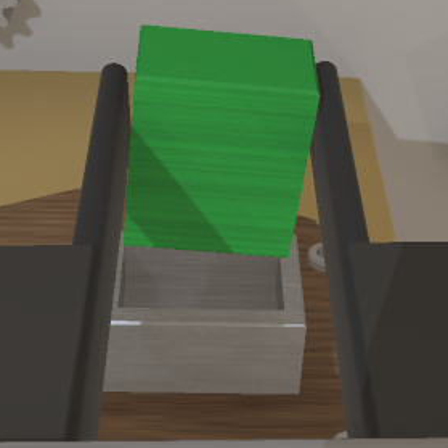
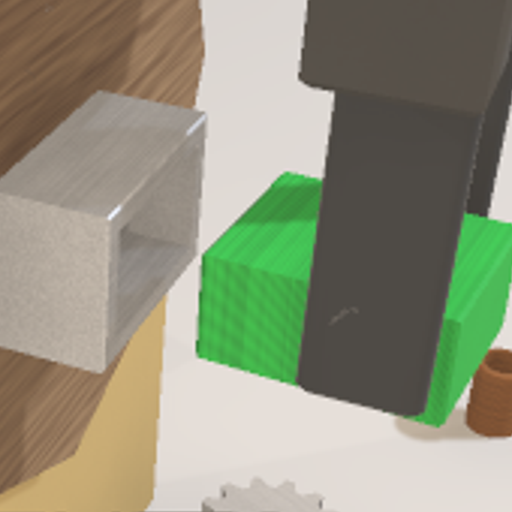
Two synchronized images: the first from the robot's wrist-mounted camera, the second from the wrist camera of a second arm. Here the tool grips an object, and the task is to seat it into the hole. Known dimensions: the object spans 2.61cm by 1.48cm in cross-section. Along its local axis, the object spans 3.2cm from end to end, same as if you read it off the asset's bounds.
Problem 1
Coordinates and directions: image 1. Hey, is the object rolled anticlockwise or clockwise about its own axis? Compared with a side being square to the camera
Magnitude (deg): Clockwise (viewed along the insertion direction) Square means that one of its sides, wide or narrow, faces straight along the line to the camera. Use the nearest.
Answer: anticlockwise, 4.5 degrees
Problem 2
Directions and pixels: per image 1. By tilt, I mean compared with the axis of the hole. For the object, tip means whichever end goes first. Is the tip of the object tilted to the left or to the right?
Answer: The tip is tilted to the left.
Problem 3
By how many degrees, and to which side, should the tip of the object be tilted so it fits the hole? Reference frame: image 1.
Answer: 4.2° to the right
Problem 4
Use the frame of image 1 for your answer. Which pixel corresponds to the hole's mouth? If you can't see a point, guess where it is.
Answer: (201, 275)
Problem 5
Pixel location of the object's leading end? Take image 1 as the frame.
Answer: (206, 222)
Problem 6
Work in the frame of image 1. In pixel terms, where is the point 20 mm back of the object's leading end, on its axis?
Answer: (219, 123)
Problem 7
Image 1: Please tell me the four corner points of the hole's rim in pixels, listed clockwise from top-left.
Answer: (124, 242), (279, 245), (284, 310), (117, 307)
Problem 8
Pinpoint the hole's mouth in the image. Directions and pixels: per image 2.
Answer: (157, 239)
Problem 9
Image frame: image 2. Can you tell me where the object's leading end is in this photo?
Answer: (239, 260)
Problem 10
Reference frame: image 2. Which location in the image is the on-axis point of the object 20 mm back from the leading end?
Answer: (387, 299)
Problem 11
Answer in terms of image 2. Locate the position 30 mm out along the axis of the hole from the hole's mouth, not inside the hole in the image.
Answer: (379, 291)
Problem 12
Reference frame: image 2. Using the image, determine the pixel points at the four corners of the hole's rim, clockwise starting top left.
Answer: (198, 144), (190, 246), (114, 339), (119, 231)
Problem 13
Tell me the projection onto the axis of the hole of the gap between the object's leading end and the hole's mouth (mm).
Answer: 11.6 mm
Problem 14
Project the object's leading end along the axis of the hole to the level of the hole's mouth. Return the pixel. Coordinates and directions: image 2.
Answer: (156, 241)
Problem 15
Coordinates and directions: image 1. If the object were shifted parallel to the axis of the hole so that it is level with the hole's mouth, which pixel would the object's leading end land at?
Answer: (204, 275)
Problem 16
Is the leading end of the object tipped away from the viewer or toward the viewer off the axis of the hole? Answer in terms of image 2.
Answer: away
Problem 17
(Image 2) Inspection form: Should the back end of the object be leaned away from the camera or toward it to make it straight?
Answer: The back end should be leaned 4.1° away from the camera.
